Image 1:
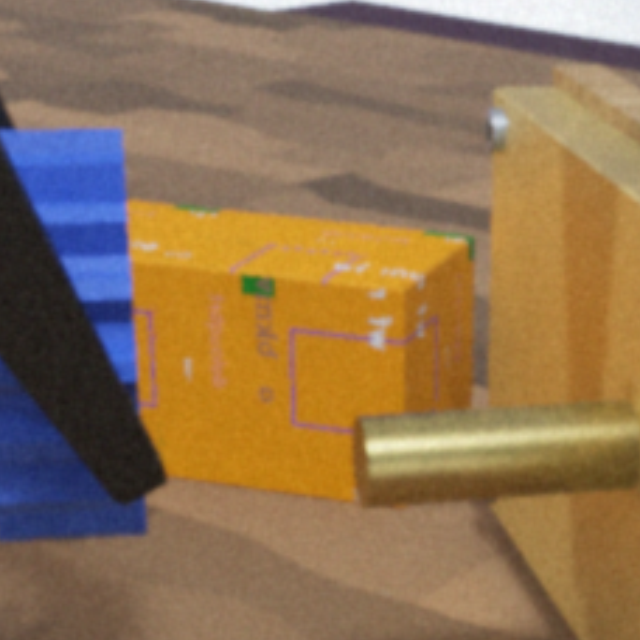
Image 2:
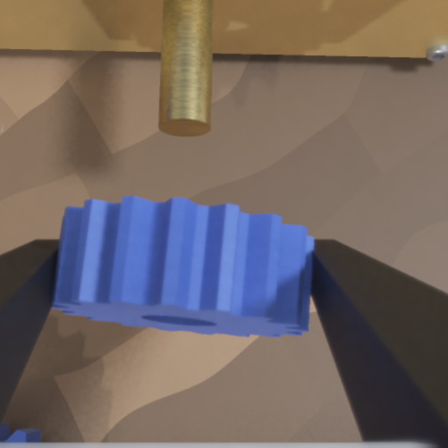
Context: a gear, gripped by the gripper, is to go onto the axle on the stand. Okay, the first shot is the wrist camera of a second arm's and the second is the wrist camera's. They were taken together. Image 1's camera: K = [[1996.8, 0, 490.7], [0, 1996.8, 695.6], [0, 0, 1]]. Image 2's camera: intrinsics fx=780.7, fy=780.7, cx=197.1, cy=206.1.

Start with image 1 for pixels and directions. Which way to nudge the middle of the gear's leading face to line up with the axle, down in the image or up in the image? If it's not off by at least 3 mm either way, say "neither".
down

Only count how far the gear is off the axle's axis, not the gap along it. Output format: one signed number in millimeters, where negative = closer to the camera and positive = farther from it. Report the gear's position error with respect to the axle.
-7.9

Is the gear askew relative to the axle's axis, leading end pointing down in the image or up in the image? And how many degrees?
down, 1°

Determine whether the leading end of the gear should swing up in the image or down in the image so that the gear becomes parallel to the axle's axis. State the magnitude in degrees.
up, 1°

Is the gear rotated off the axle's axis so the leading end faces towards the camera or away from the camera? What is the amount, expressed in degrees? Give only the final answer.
towards, 4°

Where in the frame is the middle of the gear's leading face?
(134, 335)

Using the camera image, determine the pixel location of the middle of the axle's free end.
(360, 462)

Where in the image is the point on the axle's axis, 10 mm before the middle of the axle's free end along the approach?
(284, 467)

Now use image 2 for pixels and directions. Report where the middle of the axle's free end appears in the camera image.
(184, 128)

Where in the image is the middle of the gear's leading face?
(188, 230)

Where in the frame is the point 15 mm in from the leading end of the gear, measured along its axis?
(180, 306)

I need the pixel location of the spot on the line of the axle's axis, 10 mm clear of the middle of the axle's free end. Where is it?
(183, 169)

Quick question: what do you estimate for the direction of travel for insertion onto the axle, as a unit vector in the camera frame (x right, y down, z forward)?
[0.02, -0.97, 0.25]

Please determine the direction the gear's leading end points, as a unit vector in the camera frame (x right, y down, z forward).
[0.10, -0.96, 0.24]

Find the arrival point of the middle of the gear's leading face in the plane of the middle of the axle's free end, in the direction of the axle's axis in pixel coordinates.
(191, 95)

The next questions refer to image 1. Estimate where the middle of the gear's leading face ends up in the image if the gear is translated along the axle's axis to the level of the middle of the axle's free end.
(361, 323)

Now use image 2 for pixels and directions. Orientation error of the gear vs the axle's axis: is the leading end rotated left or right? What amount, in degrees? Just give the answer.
right, 4°

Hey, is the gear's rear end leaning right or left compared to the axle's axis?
left
